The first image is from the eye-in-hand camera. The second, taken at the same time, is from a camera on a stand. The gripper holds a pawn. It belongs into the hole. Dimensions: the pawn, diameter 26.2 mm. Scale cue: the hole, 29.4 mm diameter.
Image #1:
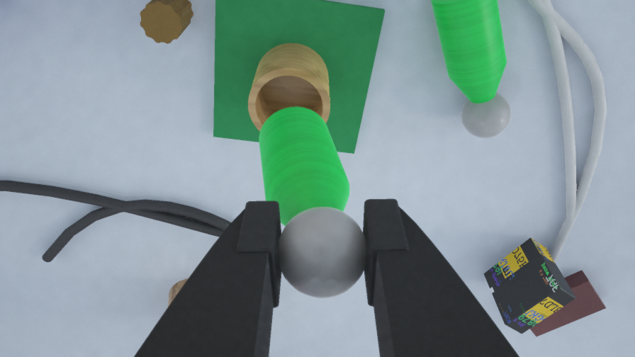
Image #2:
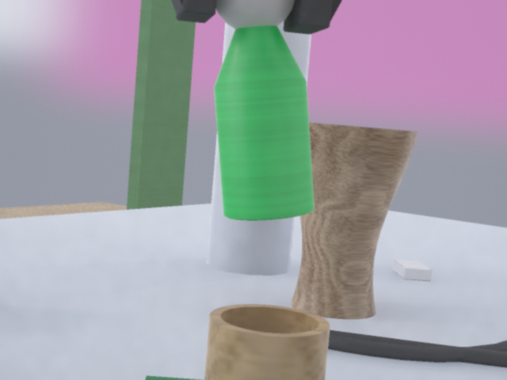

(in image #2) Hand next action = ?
Swing the pawn's rear end 9 degrees right and 2 degrees away from the camera, pivoting on its leading end. Move the pawn 2.9 mm right and 3.2 mm away from the camera. Then slide it straight in.
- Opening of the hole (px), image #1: (289, 107)
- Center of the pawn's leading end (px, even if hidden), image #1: (294, 138)
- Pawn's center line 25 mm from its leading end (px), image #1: (303, 174)
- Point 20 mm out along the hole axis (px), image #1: (286, 129)
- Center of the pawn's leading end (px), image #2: (269, 212)
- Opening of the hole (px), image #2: (269, 319)
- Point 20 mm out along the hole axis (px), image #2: (275, 252)
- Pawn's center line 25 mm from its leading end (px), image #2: (263, 126)
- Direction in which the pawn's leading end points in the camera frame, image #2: [0.07, 0.99, 0.13]
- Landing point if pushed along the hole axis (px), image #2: (259, 321)
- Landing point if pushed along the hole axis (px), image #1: (297, 102)

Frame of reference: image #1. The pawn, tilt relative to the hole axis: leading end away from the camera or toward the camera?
Away

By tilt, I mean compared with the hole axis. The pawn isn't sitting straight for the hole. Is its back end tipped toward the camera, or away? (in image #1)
Toward
